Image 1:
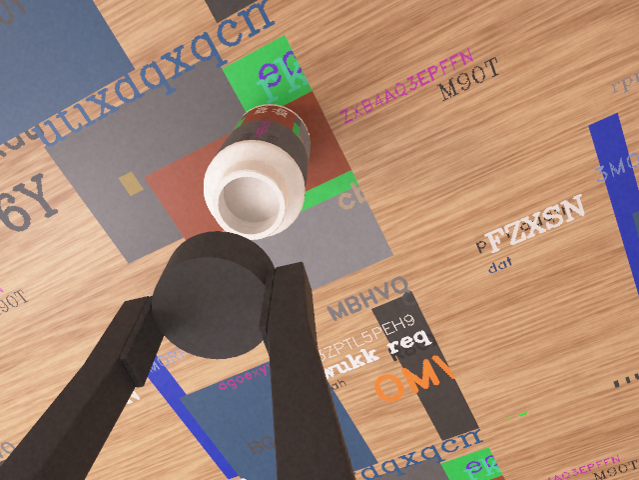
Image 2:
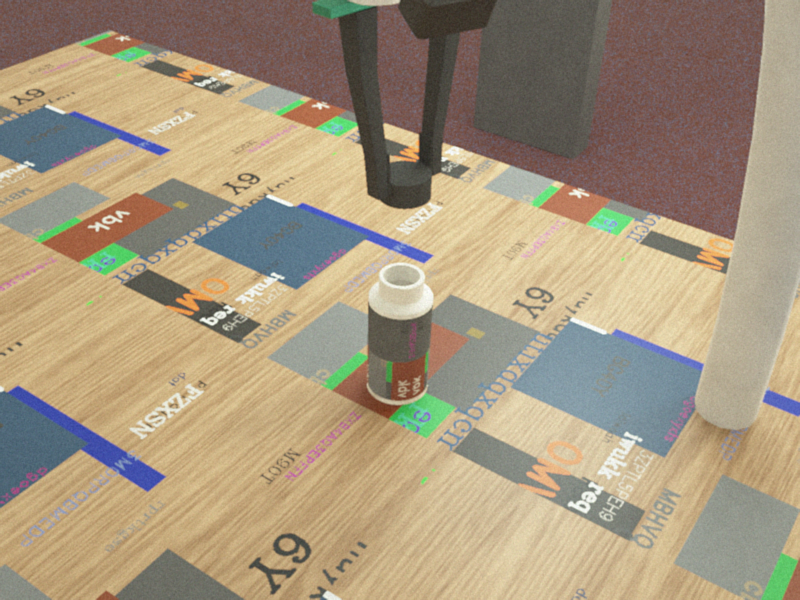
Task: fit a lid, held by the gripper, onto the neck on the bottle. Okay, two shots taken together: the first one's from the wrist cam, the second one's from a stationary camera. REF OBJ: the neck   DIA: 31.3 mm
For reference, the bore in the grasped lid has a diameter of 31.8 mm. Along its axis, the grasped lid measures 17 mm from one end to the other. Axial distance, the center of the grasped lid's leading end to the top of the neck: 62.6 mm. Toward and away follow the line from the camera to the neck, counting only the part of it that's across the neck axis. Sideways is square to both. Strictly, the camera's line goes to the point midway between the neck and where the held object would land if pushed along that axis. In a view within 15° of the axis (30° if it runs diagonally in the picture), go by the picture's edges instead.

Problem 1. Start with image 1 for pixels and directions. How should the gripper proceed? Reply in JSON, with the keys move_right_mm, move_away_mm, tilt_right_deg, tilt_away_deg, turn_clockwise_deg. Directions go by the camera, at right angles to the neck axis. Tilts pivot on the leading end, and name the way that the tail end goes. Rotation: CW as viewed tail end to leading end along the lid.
{"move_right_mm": -0.2, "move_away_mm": 0.0, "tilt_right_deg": -1, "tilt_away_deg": -1, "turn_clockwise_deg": 0}
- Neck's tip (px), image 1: x=248, y=206
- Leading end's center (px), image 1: x=222, y=280
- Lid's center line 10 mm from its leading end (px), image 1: x=216, y=298
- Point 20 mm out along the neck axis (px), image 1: x=241, y=225
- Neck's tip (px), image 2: x=401, y=275
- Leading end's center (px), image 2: x=404, y=196
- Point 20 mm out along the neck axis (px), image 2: x=402, y=251
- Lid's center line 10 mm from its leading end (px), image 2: x=404, y=182
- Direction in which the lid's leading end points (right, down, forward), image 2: [-0.01, 0.81, 0.59]
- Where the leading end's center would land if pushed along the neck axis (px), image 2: x=401, y=275
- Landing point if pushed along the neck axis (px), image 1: x=249, y=206
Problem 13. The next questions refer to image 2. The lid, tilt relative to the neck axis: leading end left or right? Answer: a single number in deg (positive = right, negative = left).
1.6
